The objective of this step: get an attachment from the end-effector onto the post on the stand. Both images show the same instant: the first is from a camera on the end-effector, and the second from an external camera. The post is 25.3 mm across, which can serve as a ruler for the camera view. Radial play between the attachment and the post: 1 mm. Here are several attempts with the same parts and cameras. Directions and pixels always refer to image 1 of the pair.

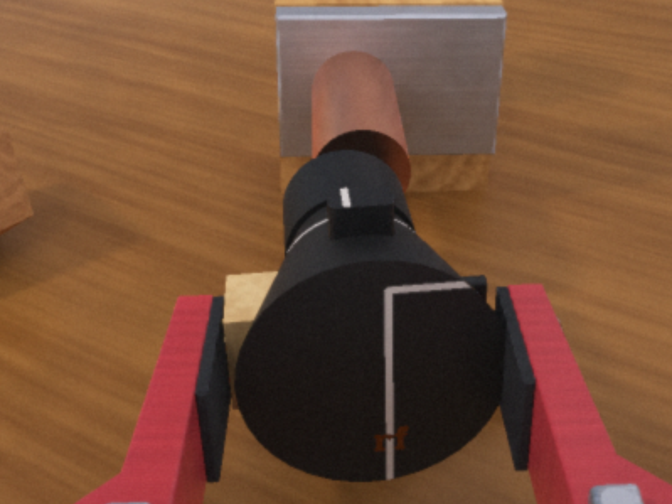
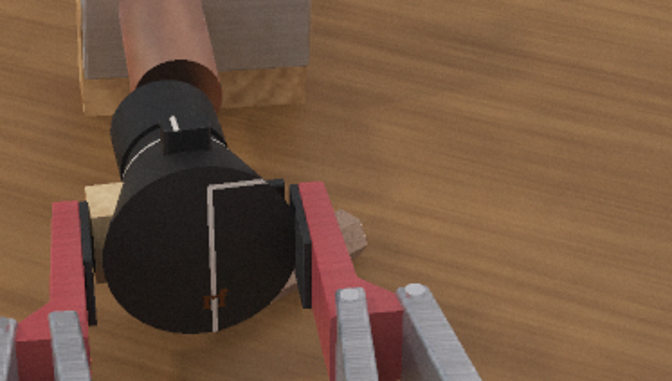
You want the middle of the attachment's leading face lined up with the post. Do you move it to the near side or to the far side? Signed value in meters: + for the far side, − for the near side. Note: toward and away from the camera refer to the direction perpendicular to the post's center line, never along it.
-0.0025

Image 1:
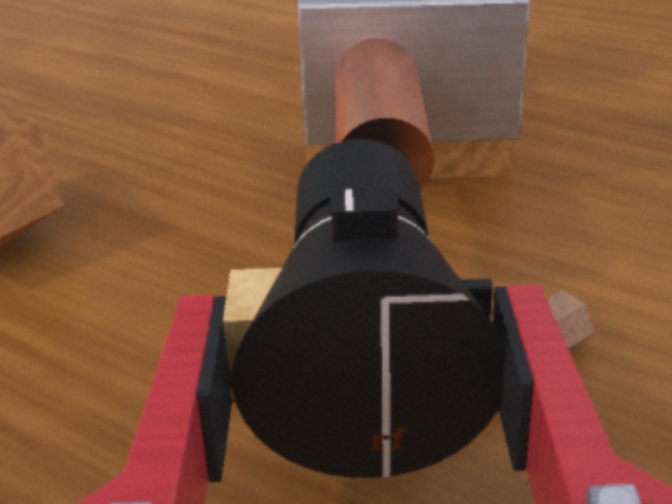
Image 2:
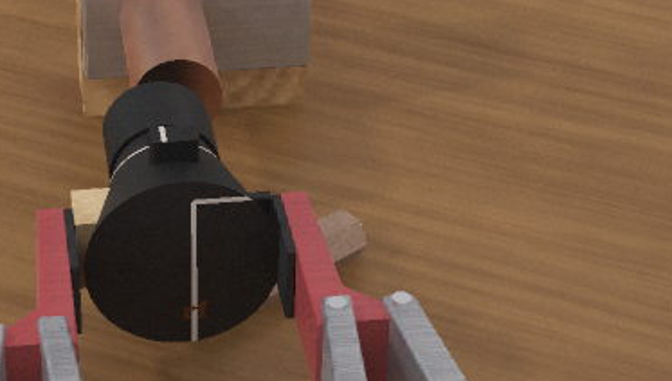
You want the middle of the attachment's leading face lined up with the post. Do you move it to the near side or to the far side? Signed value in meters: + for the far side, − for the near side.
-0.0014

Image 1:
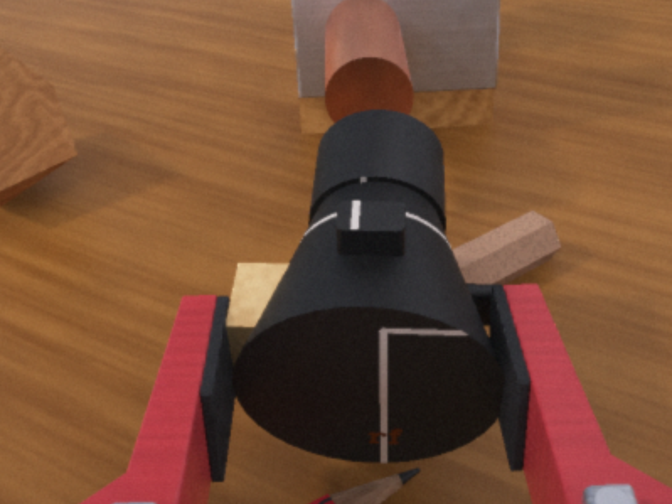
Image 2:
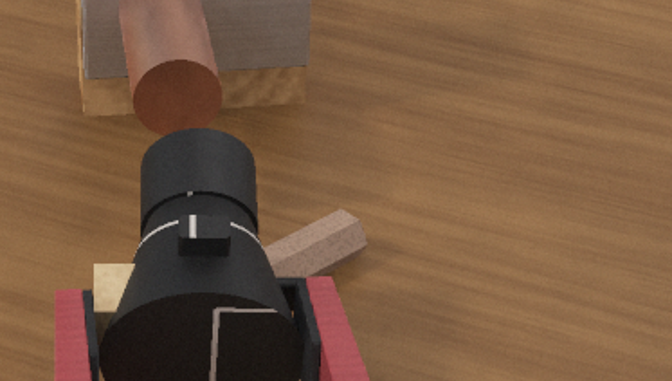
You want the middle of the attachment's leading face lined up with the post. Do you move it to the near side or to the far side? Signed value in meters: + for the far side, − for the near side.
+0.0037

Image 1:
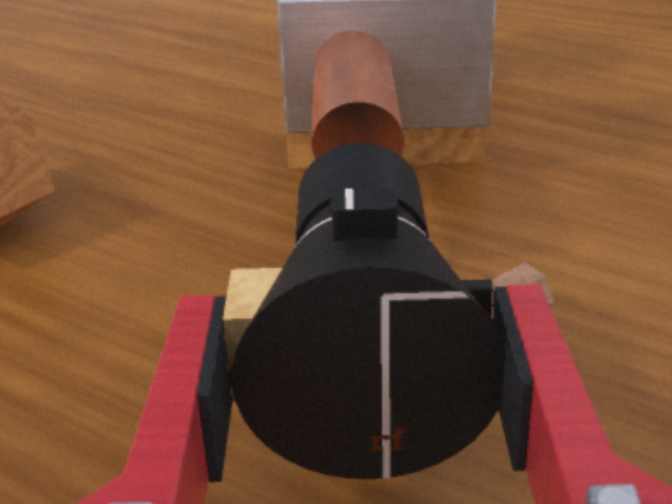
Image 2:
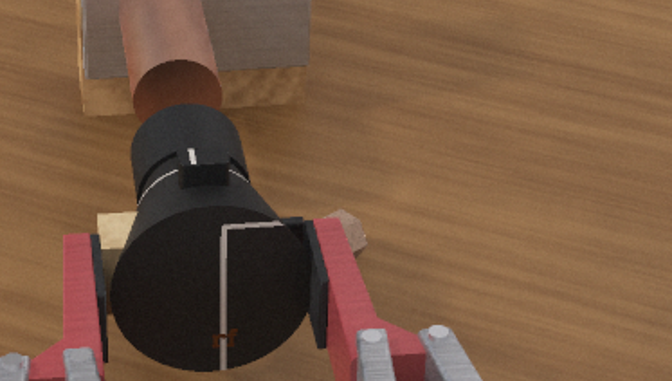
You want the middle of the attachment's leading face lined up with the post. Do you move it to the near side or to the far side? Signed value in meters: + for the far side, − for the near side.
-0.0003
